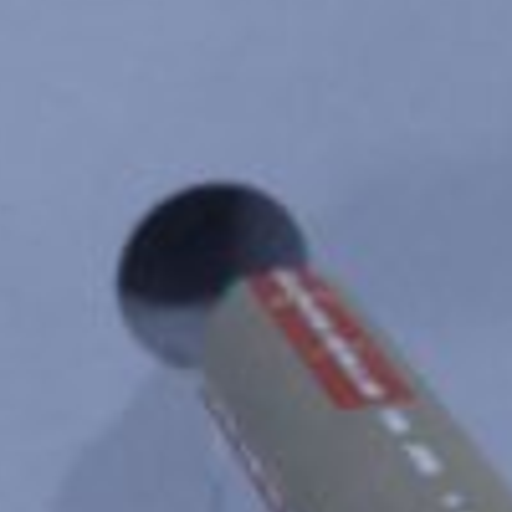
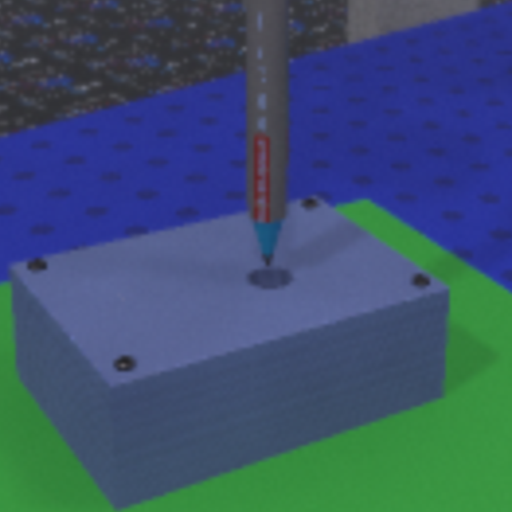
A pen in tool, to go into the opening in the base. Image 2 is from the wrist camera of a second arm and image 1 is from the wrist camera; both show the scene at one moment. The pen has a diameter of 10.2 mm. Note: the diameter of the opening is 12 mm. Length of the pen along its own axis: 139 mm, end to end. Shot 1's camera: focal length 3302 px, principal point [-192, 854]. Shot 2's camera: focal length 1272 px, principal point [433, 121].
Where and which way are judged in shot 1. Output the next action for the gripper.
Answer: It's lined up and straight, so guide it straight in.
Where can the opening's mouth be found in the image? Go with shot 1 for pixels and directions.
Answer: [213, 278]
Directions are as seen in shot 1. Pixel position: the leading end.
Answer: [235, 287]
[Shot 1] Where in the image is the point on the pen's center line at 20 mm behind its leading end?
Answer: [307, 390]
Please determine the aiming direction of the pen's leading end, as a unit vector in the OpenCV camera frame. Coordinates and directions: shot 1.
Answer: [-0.08, -0.43, 0.90]
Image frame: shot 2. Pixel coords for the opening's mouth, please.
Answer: [270, 277]
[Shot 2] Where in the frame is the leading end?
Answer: [267, 265]
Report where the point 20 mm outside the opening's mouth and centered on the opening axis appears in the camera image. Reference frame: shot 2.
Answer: [271, 206]
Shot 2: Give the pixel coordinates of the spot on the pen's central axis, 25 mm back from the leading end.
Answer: [267, 175]
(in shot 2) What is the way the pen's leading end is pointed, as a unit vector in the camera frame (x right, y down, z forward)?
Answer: [-0.04, 0.94, 0.34]
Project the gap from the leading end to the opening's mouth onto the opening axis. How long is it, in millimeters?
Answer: 4 mm
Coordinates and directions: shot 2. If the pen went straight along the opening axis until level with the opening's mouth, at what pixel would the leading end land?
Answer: [267, 278]
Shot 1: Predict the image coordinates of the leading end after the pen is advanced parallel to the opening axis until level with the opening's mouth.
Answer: [223, 269]
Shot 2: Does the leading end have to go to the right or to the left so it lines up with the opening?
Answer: right
